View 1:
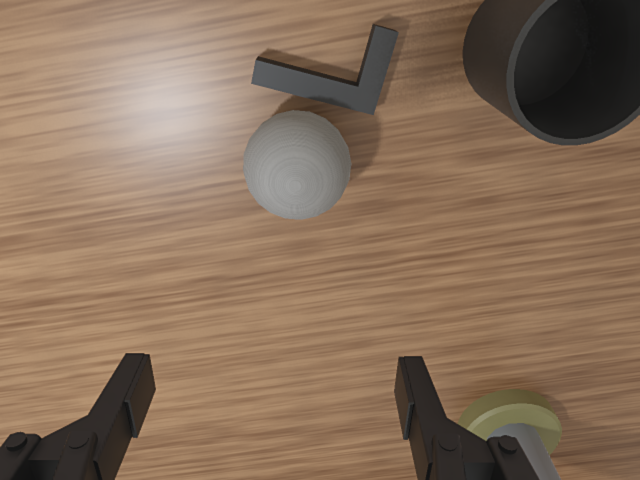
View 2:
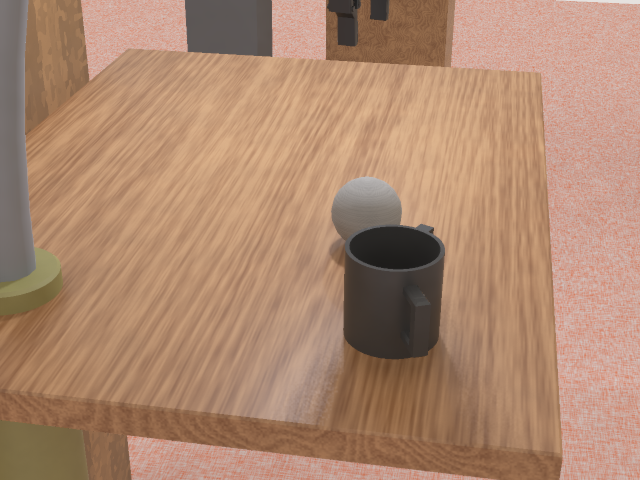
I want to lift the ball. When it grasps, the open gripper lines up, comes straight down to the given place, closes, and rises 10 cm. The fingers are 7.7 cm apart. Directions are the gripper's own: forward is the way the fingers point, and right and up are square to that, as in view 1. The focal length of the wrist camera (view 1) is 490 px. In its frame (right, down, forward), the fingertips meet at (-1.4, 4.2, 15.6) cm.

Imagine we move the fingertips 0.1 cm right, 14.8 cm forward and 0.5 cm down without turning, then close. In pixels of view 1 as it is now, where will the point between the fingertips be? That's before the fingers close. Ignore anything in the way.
(293, 200)

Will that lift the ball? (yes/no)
no

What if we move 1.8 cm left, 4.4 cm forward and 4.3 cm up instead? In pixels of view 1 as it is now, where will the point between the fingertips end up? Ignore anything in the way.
(232, 193)

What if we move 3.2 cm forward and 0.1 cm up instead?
(280, 310)

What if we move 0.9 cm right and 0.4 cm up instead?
(304, 362)

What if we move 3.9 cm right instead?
(396, 373)
